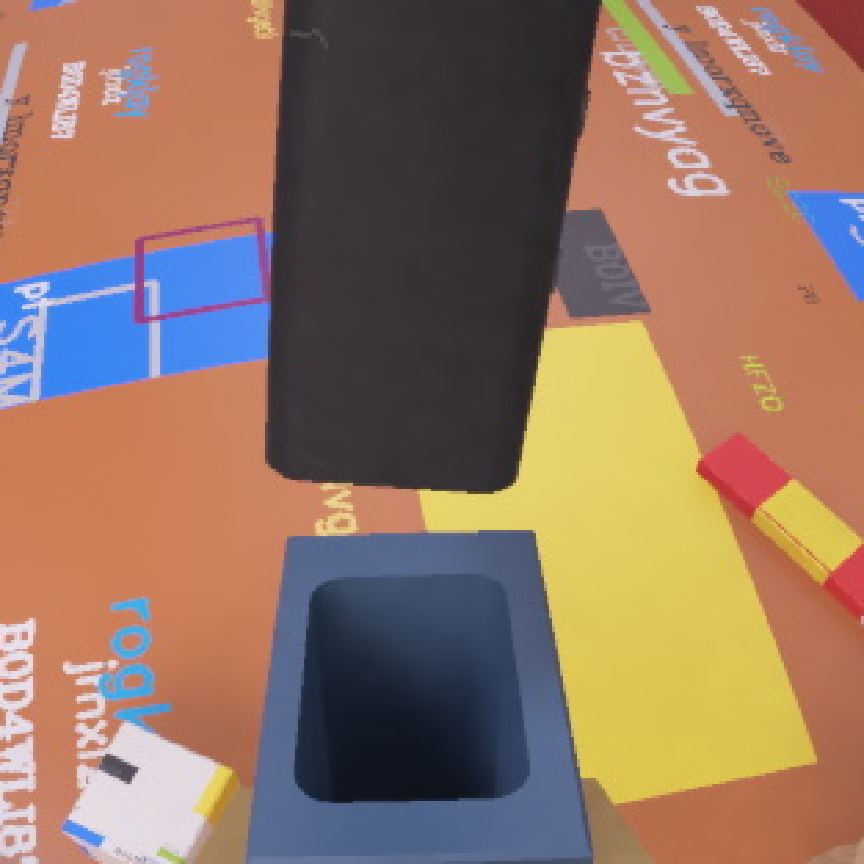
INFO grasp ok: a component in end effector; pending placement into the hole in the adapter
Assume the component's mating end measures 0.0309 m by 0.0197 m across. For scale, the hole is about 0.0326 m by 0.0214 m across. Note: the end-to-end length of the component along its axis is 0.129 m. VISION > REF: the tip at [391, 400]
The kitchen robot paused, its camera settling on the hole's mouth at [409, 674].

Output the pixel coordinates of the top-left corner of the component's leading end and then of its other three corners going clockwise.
[302, 328], [480, 342], [507, 496], [273, 480]
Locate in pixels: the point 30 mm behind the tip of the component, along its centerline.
[427, 61]
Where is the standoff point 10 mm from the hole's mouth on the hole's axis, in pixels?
[407, 595]
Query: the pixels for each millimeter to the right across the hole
10.1
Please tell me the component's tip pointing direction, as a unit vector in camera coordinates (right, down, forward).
[-0.10, 0.74, 0.67]
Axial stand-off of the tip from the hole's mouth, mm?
26.8 mm
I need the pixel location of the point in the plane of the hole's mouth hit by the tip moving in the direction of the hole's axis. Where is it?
[400, 632]
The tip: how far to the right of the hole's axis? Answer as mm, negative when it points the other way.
-0.8
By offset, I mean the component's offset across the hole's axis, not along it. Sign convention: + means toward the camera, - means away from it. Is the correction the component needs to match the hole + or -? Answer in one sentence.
The correction is +.
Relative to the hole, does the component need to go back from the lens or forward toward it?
Forward toward the lens, 6.6 mm.
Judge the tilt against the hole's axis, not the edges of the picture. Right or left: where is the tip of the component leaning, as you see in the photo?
left
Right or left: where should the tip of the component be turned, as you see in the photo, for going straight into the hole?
right
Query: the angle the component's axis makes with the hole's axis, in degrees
7°
